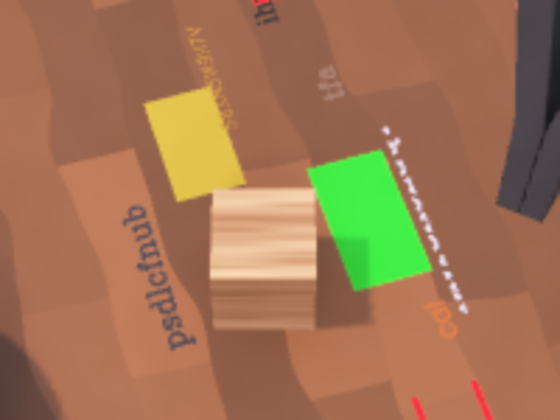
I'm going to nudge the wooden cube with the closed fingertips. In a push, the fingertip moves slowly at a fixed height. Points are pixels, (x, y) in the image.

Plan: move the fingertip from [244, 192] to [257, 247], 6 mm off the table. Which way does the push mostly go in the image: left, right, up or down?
down

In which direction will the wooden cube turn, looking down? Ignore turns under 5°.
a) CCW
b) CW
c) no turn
c
